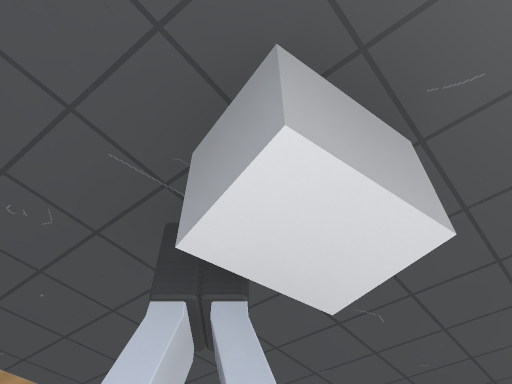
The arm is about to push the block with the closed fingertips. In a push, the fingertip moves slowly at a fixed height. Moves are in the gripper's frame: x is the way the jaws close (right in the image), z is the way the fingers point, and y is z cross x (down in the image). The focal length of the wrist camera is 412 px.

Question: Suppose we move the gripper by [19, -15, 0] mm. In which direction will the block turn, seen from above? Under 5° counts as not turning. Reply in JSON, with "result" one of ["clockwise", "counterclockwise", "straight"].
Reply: {"result": "counterclockwise"}

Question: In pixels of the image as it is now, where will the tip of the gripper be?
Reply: [296, 206]

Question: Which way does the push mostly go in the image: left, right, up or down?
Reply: right

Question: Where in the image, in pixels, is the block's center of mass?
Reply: [306, 188]

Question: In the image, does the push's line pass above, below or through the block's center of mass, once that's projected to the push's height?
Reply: Below it
